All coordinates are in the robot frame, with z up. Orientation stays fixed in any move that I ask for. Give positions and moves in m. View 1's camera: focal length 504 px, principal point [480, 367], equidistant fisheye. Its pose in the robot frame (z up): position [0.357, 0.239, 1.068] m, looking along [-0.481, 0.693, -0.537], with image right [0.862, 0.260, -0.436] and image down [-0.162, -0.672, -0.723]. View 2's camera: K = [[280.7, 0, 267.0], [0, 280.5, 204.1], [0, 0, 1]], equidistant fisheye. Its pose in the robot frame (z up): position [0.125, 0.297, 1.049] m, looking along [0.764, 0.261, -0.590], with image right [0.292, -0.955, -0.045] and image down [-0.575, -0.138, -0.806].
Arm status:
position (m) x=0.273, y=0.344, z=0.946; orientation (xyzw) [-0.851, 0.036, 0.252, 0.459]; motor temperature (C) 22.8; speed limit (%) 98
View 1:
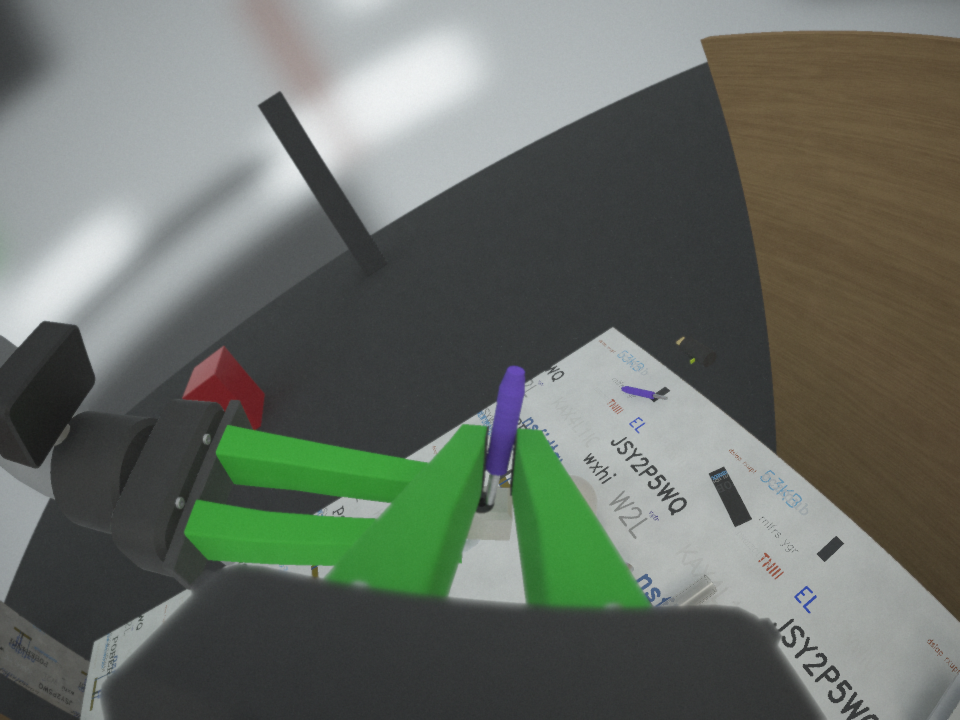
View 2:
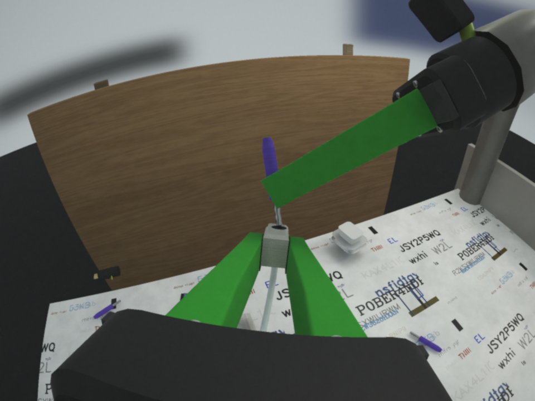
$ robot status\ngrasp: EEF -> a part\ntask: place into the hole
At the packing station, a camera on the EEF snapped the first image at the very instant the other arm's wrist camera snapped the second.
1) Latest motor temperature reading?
22.8 C

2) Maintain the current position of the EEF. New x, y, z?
x=0.273, y=0.344, z=0.946
